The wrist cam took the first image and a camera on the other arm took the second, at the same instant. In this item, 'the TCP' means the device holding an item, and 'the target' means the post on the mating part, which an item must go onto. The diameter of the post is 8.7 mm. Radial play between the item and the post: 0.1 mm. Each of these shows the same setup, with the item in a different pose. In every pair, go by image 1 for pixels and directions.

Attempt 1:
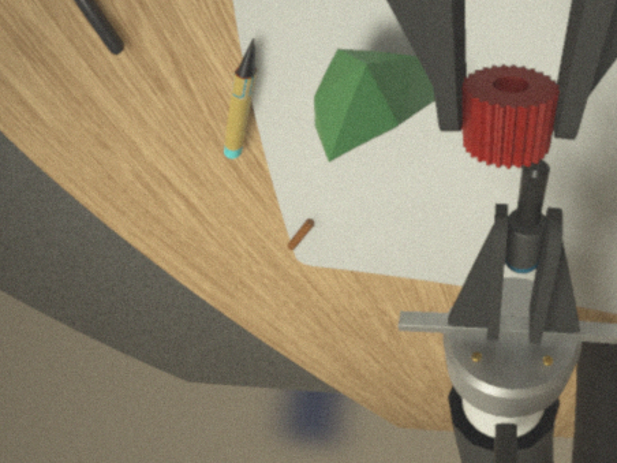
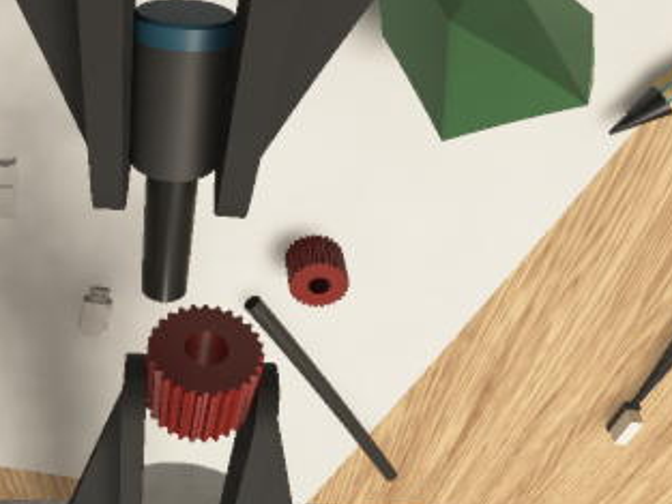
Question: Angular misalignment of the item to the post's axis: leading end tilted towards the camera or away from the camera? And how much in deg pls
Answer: 7° towards

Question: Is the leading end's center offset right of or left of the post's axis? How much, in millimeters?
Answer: 9.2 mm left

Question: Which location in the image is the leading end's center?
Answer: [506, 142]

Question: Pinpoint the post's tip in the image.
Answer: [536, 164]

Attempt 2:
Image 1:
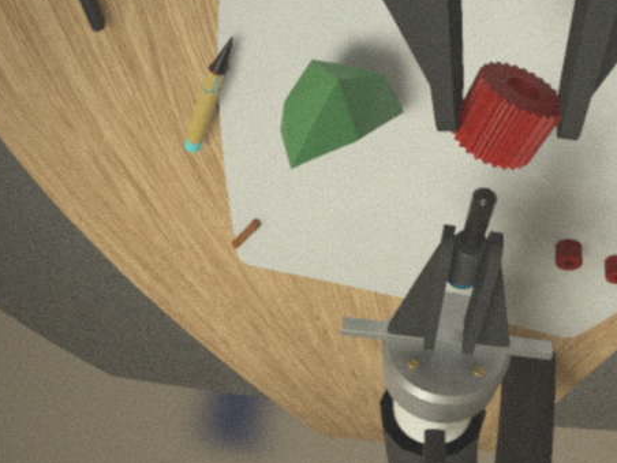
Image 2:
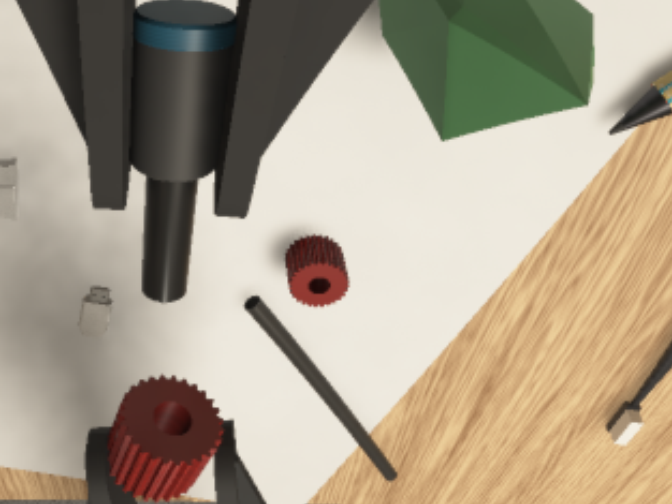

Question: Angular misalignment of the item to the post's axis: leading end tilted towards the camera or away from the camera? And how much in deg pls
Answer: 6° towards

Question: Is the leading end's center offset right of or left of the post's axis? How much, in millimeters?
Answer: 2.8 mm left

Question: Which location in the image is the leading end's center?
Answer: [492, 139]

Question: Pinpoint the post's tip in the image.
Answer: [485, 193]

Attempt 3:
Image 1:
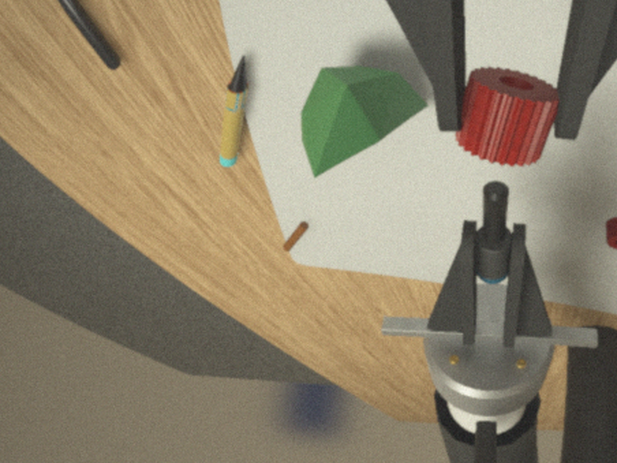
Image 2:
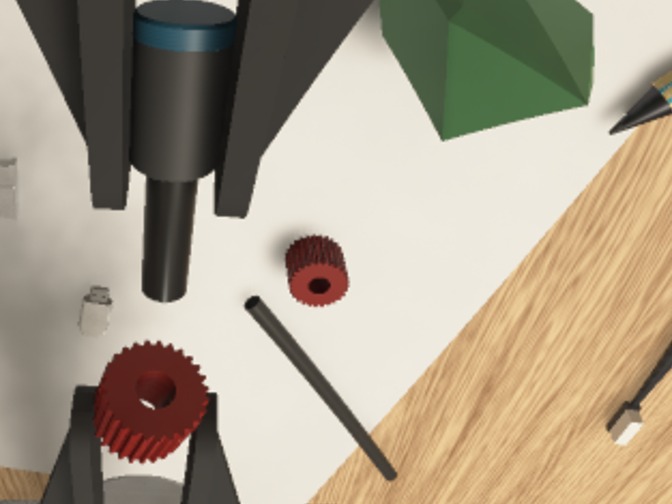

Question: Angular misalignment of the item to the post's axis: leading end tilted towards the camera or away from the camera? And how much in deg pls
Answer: 18° towards

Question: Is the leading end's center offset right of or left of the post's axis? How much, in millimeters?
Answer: 0.2 mm right

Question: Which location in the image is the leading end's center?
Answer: [498, 144]

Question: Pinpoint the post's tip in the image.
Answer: [496, 187]

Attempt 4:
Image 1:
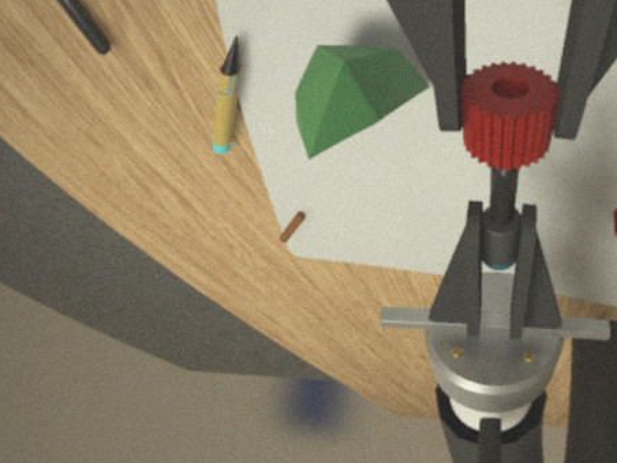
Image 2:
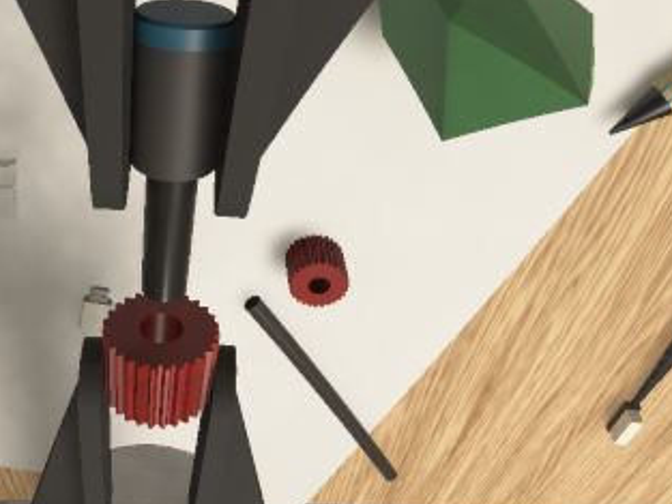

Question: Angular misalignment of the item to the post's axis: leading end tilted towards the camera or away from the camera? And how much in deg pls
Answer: 0°

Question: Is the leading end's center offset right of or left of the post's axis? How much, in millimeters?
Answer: 0.0 mm

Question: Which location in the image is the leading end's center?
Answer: [506, 138]

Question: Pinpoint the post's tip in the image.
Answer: [505, 161]
